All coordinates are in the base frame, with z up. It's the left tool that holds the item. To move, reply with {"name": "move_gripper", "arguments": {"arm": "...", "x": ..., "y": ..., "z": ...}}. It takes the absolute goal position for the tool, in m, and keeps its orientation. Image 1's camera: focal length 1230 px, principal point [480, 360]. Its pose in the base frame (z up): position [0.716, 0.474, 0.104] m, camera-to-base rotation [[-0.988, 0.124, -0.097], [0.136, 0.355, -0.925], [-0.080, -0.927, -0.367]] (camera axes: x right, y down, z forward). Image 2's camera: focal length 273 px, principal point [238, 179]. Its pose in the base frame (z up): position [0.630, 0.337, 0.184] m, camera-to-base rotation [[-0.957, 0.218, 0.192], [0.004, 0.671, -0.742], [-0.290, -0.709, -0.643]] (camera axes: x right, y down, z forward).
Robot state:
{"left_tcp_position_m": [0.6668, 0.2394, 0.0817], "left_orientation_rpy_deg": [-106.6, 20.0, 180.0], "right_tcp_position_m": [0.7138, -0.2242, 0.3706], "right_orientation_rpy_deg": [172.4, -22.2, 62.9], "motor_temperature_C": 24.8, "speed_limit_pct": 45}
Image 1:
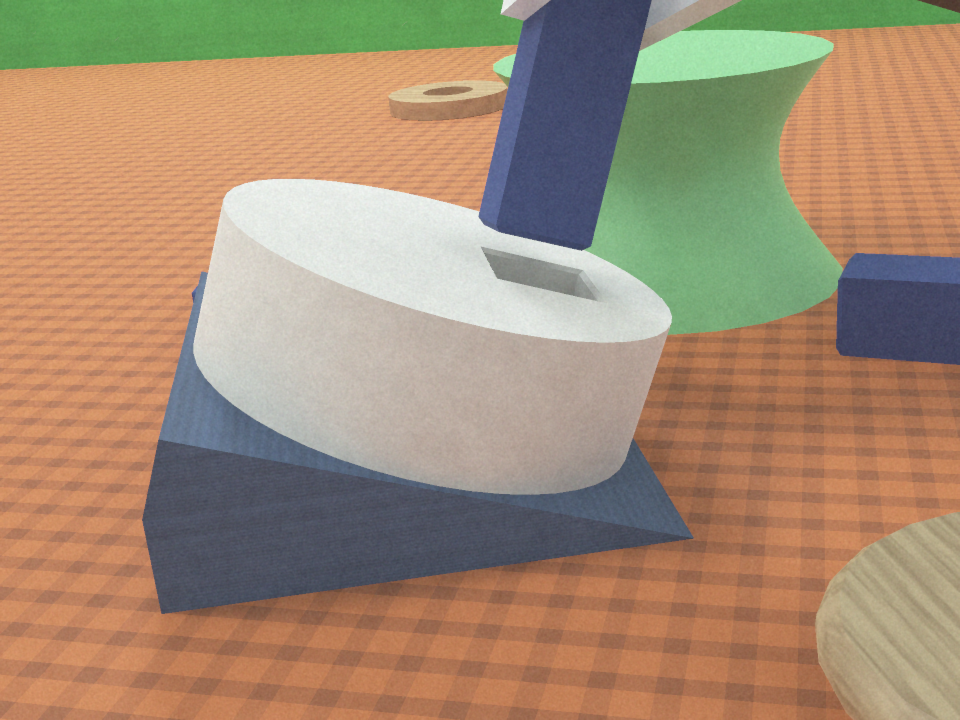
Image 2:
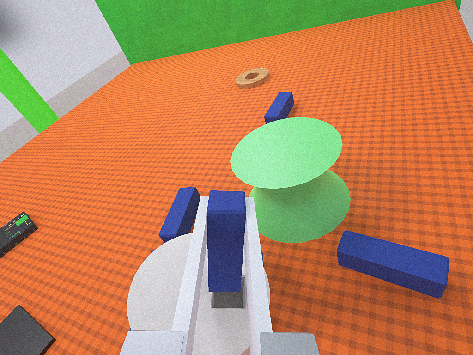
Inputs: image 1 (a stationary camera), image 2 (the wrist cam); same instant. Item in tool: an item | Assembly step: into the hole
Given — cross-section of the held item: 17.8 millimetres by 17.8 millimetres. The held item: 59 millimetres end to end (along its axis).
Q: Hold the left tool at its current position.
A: {"name": "move_gripper", "arguments": {"arm": "left", "x": 0.6668, "y": 0.2394, "z": 0.0817}}

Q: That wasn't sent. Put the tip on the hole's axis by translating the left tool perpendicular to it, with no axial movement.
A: {"name": "move_gripper", "arguments": {"arm": "left", "x": 0.6641, "y": 0.2436, "z": 0.0807}}
